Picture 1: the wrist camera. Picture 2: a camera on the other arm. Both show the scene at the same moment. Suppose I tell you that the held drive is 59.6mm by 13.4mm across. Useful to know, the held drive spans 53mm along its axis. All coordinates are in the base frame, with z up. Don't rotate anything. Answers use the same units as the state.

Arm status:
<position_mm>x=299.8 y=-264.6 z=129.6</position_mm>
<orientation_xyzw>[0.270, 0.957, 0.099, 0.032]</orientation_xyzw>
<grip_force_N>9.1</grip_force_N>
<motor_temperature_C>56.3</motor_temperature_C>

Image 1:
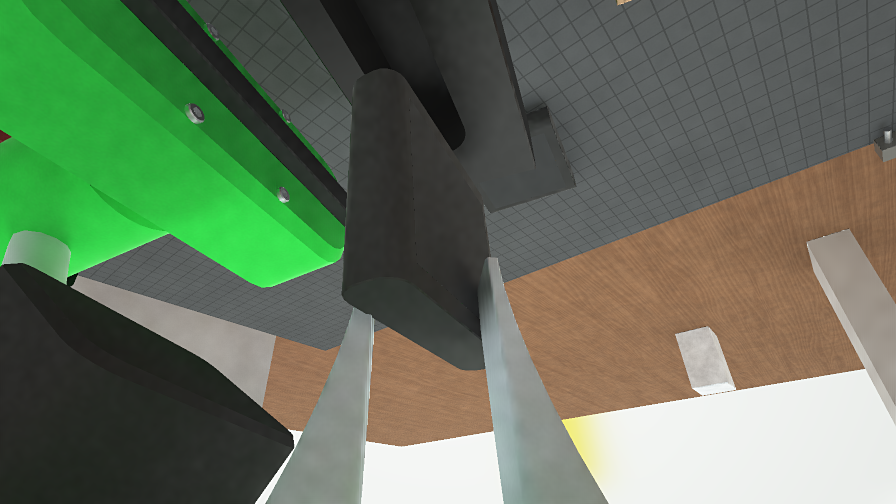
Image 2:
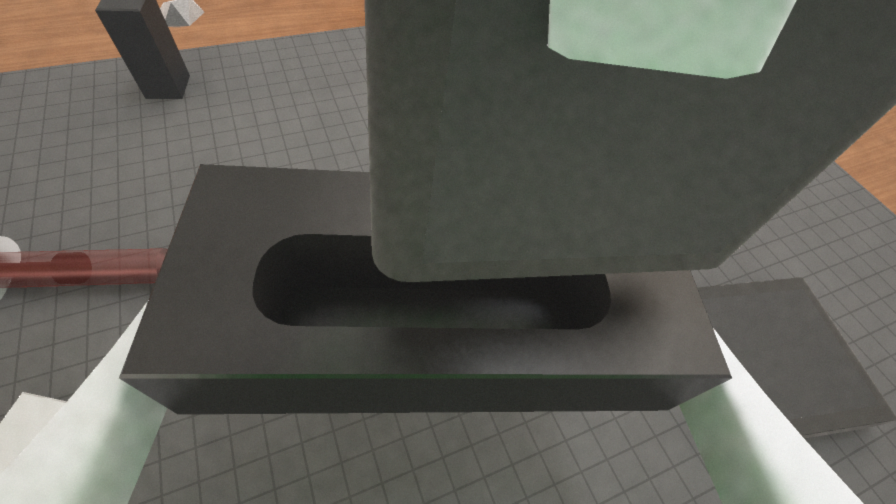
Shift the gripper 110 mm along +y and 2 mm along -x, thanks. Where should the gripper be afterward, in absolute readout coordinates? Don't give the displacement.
x=297.8 y=-154.6 z=129.6
